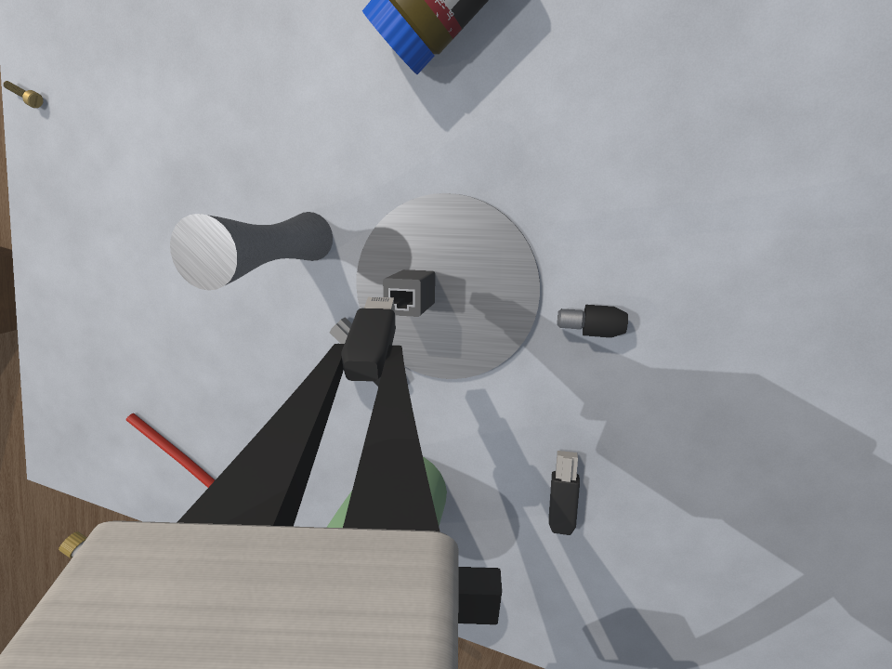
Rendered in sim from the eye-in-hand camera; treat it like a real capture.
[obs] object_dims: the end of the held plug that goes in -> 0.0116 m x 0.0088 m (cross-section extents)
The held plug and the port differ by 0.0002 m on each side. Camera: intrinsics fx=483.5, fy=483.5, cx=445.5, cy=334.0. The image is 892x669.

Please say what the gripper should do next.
Tilt the held plug's rear end 10 degrees left and 16 degrees toward the top of the picture, pivoting on its leading end. Turn it 2 degrees counterclockwise, as seen from its rear end. Shift the held plug 0.3 cm toward the bottom of the picture. Then push it straight in.
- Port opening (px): [401, 297]
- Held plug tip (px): [381, 303]
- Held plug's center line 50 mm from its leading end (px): [362, 368]
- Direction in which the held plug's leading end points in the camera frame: [0.03, -0.52, 0.85]
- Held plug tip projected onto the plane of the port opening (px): [402, 291]
